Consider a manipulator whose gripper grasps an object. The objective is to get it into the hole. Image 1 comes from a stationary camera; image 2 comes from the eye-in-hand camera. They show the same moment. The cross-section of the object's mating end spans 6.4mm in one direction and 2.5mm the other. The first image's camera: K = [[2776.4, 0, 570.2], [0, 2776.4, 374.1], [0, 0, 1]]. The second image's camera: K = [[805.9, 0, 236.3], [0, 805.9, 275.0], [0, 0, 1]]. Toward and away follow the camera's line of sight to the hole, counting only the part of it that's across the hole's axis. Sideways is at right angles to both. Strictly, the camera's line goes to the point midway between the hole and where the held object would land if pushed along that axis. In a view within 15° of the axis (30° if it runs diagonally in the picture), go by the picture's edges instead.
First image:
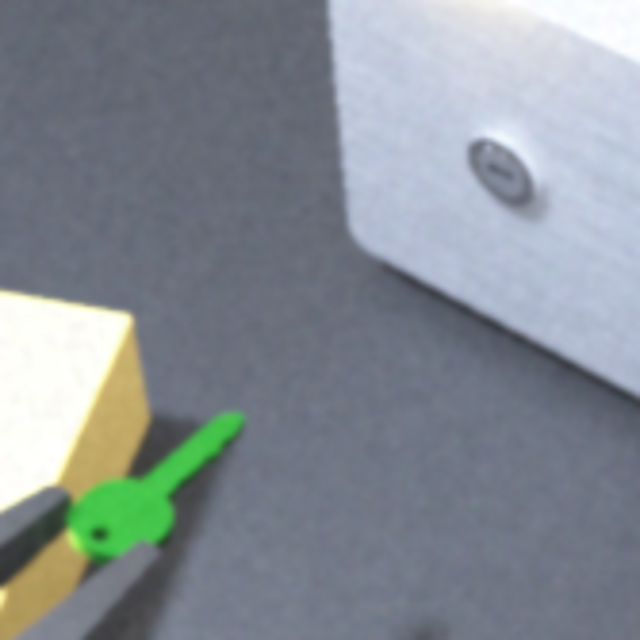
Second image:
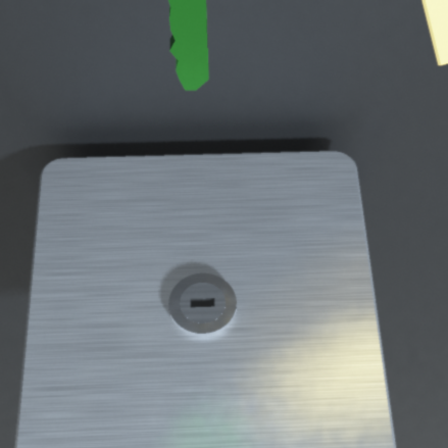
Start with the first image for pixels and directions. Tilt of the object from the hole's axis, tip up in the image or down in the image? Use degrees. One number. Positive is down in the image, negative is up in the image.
3
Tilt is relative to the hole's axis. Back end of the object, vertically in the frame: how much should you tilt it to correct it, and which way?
3°, down
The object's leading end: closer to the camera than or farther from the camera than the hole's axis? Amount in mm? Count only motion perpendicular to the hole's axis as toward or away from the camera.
Closer, 0.5 mm
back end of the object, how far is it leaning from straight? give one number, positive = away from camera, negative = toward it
-5°
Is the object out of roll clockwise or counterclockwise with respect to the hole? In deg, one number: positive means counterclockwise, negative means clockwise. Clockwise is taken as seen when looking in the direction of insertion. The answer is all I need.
-2
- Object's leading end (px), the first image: [241, 419]
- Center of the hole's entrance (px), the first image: [501, 172]
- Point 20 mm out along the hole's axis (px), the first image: [444, 226]
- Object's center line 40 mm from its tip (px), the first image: [104, 537]
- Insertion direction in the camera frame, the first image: [0.58, -0.61, 0.53]
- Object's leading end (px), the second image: [190, 84]
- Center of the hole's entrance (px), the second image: [202, 302]
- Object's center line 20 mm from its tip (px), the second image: [185, 4]
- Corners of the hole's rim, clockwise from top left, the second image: [190, 298], [214, 297], [214, 306], [190, 307]
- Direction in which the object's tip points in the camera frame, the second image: [-0.01, 0.40, 0.92]
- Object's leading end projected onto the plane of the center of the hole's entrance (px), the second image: [203, 305]
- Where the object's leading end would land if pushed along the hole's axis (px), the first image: [500, 169]
